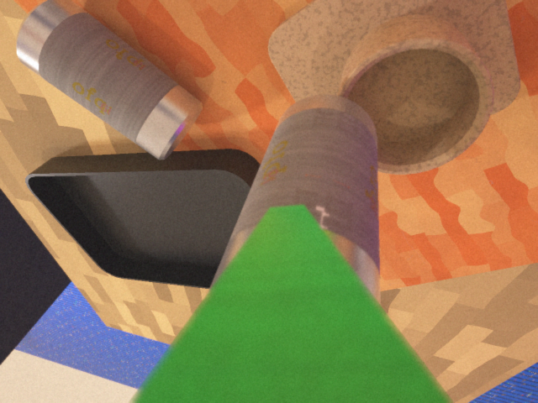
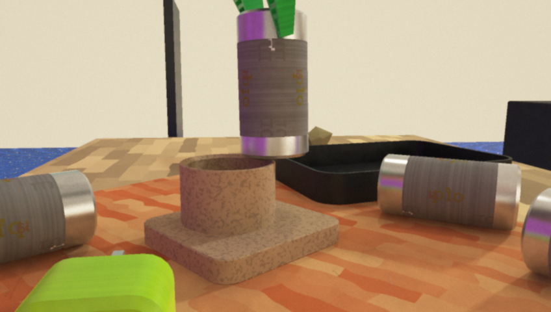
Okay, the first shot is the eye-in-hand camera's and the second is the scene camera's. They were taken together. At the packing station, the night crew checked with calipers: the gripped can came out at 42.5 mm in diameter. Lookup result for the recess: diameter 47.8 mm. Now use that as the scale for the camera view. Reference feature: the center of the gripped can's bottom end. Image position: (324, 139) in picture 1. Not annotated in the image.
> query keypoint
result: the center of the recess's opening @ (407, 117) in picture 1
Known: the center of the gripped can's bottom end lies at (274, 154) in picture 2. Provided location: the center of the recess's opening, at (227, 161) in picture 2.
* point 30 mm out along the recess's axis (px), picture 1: (413, 160)
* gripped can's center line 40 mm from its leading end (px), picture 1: (312, 204)
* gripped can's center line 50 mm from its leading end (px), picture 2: (272, 73)
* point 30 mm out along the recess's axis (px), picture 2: (227, 109)
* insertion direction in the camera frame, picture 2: [-0.01, 0.99, 0.17]
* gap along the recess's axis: 1.1 mm
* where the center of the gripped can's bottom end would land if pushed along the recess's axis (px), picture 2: (274, 156)
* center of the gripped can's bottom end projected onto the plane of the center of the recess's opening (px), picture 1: (324, 138)

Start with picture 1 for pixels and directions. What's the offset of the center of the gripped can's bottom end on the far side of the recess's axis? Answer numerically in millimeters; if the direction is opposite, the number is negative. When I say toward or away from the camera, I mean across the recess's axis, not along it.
9.4

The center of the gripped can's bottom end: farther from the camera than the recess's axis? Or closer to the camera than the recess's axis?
farther

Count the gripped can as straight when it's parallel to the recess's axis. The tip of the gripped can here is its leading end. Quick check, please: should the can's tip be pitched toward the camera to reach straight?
No

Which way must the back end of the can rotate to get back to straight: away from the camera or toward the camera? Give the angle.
Toward the camera, 3°

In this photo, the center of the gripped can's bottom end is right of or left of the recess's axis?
left

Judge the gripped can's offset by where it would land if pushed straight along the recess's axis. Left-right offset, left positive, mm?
31.6 mm

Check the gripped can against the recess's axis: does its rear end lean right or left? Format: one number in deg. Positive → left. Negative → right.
-1
